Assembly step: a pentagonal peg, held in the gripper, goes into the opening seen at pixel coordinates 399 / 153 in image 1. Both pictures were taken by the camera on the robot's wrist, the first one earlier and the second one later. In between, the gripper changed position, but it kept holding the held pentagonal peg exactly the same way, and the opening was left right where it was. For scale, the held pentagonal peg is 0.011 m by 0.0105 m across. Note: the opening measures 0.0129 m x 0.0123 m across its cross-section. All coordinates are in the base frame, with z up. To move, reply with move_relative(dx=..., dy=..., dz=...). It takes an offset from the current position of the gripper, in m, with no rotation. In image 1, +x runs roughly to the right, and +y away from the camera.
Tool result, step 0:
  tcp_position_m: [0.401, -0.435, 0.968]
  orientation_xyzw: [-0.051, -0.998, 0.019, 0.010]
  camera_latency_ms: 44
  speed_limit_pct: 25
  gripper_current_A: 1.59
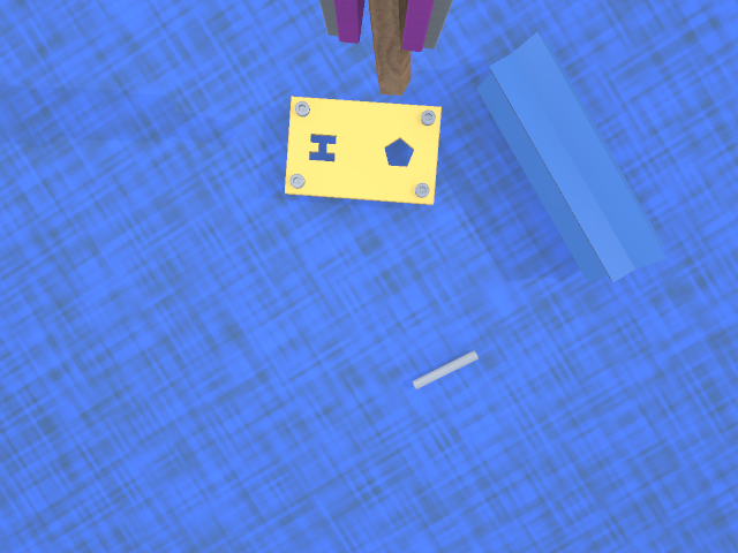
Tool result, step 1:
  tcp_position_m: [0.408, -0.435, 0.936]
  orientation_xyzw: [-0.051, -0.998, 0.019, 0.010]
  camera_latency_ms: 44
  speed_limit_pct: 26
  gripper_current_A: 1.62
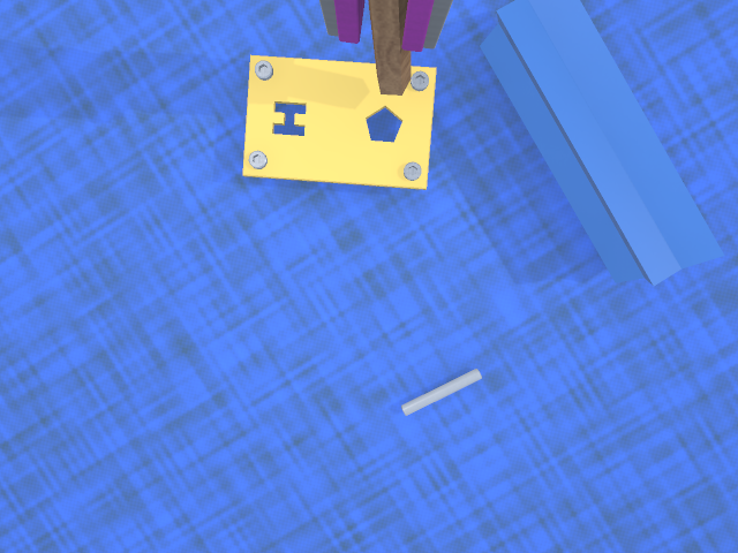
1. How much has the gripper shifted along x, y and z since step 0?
[0.007, 0.000, -0.032]
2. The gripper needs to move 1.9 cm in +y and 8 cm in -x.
move_relative(dx=-0.080, dy=0.019, dz=0.000)
